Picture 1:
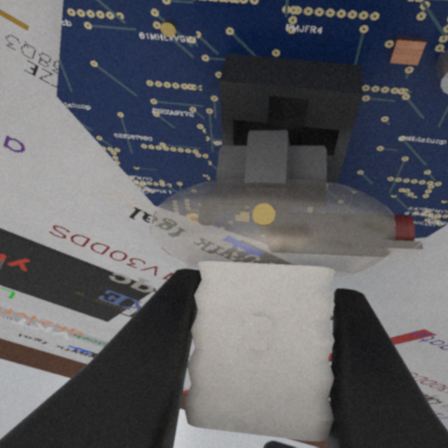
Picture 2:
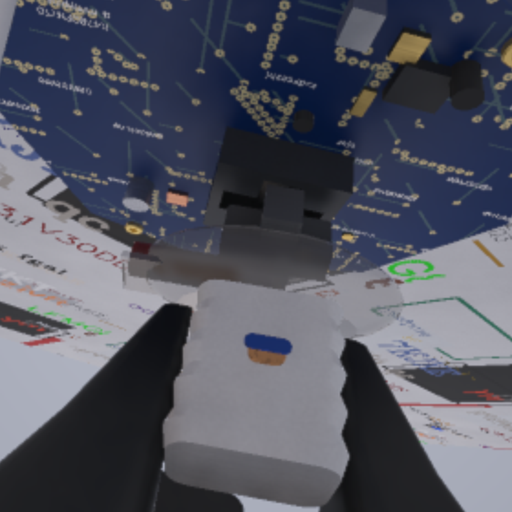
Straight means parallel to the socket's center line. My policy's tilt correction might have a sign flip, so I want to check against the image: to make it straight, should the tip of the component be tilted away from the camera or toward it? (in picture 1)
The tip should be tilted away from the camera.
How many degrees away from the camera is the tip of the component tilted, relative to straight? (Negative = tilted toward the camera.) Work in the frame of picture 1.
-19°
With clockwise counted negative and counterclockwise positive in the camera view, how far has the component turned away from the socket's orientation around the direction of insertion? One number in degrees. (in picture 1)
+8°
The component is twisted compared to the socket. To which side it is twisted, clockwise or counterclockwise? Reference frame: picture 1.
Counterclockwise
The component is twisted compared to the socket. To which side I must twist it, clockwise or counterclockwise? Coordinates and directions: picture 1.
Clockwise
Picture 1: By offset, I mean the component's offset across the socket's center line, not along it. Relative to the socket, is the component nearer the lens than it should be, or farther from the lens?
Farther
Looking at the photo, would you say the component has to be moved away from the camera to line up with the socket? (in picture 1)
No
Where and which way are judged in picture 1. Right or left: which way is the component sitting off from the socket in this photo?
left
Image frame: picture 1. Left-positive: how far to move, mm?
-2 mm
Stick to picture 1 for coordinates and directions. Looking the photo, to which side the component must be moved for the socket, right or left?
Right
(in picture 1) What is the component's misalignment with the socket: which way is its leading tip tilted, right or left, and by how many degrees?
Left, 4 degrees
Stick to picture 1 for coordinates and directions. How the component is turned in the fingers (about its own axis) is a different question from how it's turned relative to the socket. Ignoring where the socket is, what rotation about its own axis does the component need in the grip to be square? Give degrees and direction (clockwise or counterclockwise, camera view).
7° clockwise
